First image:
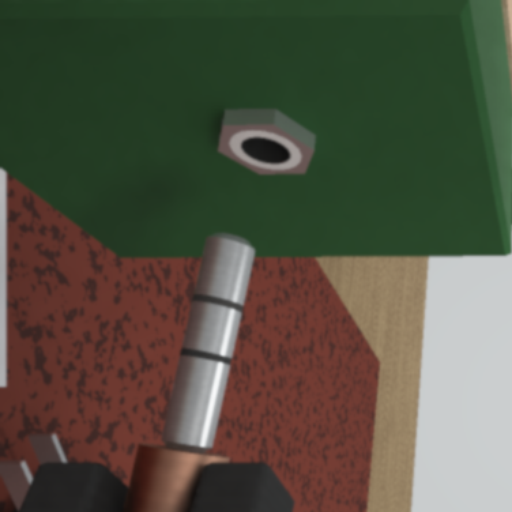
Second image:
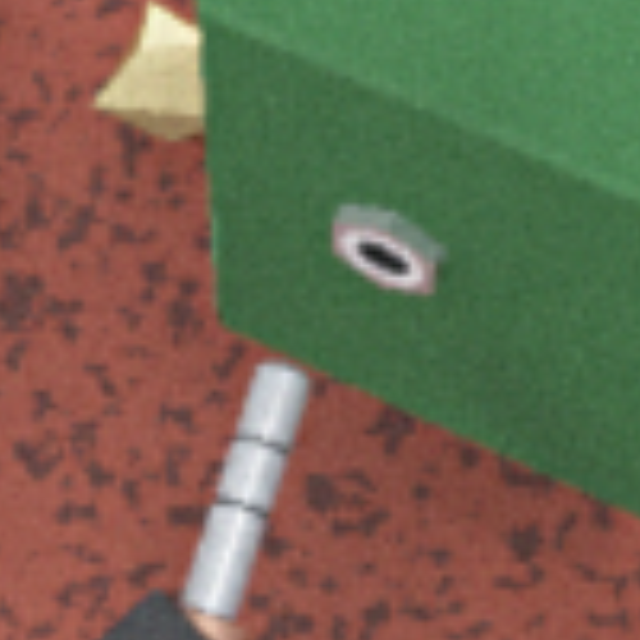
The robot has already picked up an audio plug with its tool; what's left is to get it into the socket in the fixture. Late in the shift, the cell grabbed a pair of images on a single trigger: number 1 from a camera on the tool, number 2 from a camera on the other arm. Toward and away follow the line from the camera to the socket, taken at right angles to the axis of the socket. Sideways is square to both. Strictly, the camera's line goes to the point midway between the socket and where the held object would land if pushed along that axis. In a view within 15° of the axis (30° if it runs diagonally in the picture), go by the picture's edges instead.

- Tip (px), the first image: [232, 238]
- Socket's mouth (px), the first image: [266, 150]
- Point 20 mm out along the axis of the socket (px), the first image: [252, 273]
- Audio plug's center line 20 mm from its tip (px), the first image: [201, 378]
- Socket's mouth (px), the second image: [382, 258]
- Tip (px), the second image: [287, 367]
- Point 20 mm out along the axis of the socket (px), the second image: [304, 402]
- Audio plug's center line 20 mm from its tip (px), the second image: [232, 535]
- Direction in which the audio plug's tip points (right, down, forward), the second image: [0.30, -0.92, 0.23]
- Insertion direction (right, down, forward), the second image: [0.45, -0.81, 0.37]
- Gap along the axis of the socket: 16.5 mm
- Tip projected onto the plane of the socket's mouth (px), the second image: [351, 250]
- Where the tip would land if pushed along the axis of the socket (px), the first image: [244, 134]
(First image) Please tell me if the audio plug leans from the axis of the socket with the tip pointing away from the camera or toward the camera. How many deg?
Toward, 12 deg
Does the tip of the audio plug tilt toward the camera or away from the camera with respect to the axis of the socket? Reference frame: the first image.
Toward
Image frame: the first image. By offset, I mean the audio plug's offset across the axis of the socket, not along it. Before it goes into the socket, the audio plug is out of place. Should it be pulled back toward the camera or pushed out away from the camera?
Pushed out
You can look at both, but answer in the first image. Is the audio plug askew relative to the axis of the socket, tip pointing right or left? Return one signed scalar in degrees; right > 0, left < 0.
5
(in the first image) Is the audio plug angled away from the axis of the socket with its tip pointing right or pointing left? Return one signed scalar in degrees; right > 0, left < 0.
5
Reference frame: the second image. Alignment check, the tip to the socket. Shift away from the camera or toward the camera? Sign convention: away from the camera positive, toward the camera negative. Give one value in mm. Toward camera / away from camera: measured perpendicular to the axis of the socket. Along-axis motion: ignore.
-2.2
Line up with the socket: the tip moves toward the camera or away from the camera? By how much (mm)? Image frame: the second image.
Toward, 2.2 mm
